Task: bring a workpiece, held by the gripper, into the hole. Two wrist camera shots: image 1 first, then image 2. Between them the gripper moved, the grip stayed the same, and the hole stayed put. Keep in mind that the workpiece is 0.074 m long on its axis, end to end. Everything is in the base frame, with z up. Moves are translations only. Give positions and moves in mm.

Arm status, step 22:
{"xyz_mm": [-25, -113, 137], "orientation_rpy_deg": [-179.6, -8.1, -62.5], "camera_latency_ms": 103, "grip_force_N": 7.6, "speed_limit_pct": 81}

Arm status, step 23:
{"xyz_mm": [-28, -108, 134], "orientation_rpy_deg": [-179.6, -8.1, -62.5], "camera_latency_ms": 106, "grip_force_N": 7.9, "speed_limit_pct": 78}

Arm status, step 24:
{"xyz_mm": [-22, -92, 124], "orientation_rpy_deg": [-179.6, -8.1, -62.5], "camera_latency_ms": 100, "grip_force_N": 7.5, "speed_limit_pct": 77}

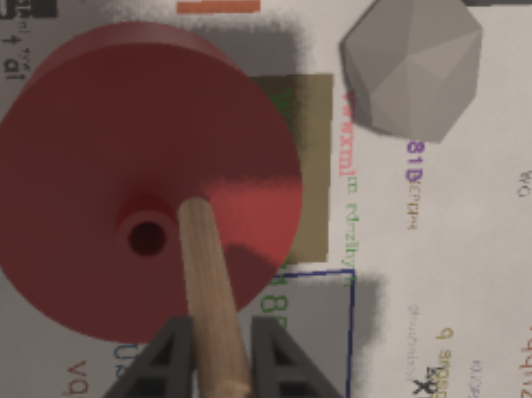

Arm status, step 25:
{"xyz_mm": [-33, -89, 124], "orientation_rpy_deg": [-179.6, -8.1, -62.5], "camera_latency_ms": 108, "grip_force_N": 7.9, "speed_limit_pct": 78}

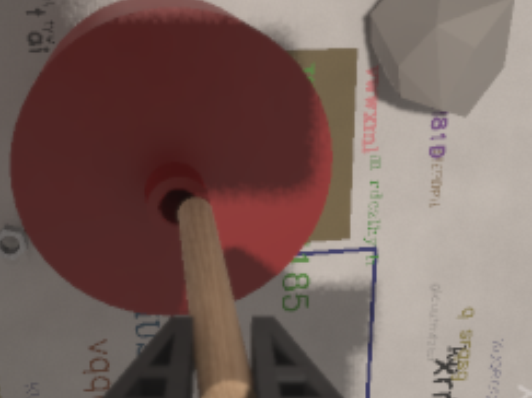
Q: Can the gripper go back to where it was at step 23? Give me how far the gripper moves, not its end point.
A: [5, -19, 10]
